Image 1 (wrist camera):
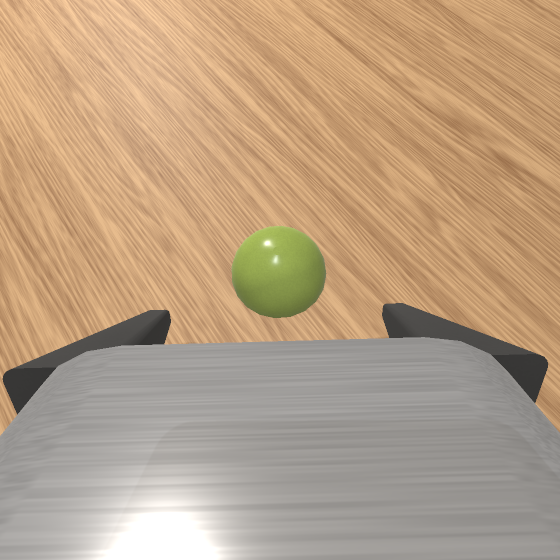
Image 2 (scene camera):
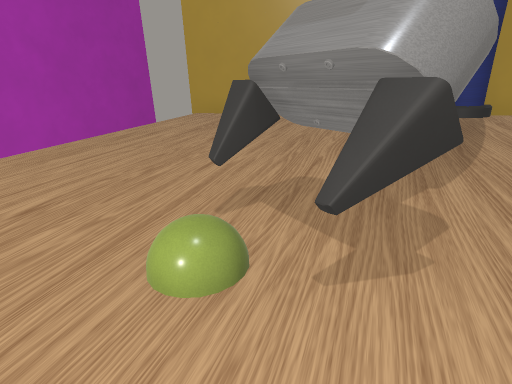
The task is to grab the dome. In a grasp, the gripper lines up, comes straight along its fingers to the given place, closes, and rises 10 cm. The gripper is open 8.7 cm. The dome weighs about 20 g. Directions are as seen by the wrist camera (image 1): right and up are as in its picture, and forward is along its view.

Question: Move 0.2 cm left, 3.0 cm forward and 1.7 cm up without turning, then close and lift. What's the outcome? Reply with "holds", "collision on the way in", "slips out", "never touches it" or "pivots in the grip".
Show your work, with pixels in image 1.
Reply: Open fingertips: (184, 276) and (362, 271)
Their height above the table: 1.7 cm
Way in: clear.
The fingers overlap it by 0.8 cm from their tips.
They meet a corner or a slope.
That's too steep for friction to hold.
Answer: slips out

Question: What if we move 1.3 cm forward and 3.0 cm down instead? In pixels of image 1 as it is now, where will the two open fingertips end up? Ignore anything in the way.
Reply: (178, 381) and (374, 376)
